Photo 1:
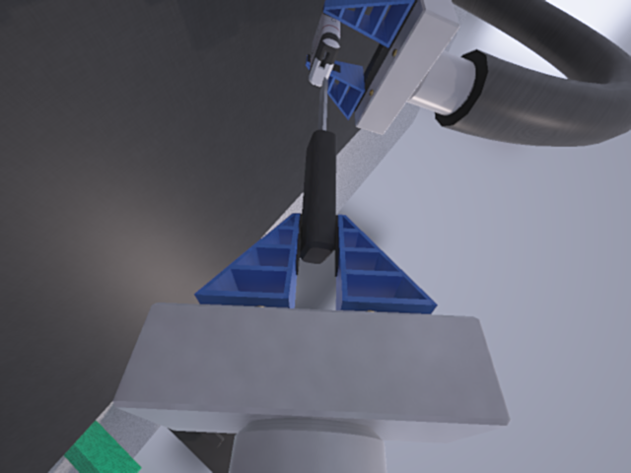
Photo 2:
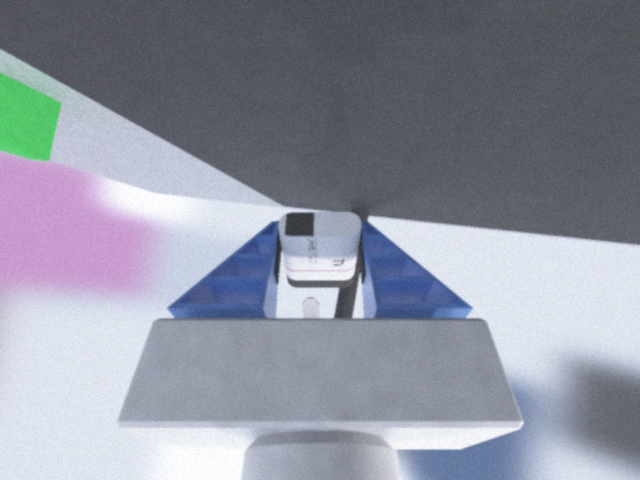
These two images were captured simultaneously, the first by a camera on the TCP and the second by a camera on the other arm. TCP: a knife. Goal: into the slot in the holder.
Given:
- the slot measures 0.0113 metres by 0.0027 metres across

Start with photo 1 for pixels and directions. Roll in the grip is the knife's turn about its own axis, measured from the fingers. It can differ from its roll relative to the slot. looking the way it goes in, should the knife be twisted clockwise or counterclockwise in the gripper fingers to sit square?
counterclockwise
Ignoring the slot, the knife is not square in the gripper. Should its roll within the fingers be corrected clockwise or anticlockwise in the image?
Anticlockwise
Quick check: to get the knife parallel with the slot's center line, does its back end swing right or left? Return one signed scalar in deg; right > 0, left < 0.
-1
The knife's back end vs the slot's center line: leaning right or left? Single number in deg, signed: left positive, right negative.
-1
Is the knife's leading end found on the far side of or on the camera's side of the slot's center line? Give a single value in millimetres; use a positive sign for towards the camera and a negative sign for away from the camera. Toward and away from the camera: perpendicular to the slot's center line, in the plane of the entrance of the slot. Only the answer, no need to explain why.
1.5
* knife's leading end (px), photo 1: (324, 79)
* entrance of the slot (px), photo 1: (324, 60)
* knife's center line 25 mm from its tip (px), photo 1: (322, 105)
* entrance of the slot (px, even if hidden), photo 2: (312, 277)
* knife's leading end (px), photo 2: (310, 297)
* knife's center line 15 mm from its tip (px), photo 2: (311, 309)
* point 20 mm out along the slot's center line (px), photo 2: (313, 295)
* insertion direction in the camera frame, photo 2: [0.00, -0.61, -0.79]
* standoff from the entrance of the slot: 22.3 mm
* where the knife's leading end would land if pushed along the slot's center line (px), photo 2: (309, 277)
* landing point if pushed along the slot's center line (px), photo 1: (325, 58)
